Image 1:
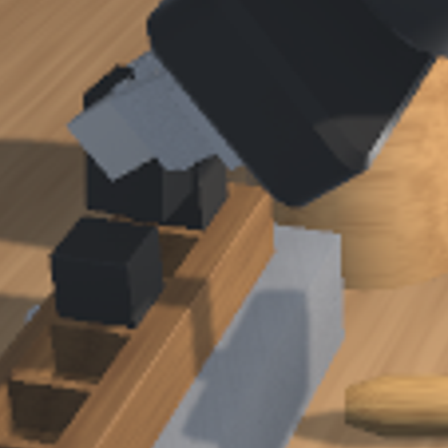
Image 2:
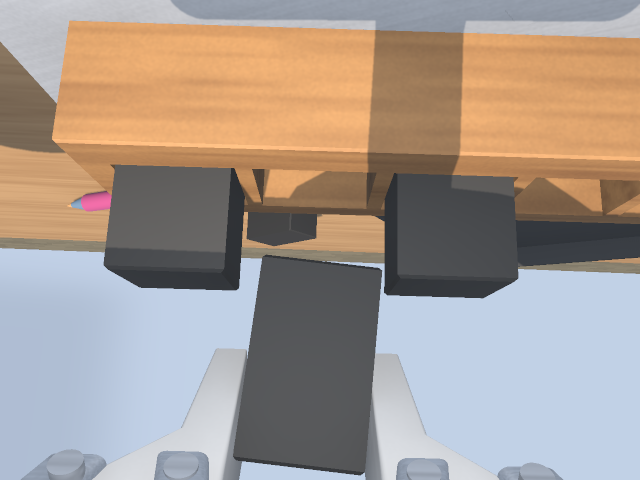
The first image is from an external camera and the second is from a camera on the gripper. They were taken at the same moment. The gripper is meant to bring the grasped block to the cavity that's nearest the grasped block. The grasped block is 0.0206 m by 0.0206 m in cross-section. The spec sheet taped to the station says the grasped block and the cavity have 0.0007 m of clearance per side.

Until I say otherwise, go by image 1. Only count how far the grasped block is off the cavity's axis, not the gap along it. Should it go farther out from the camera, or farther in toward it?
Farther out from the camera, 1.7 mm.
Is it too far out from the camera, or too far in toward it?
Too far in toward the camera, 1.7 mm.
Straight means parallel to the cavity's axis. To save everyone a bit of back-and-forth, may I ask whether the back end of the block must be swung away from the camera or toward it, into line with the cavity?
Toward
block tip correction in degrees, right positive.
5
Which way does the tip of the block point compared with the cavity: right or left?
Left
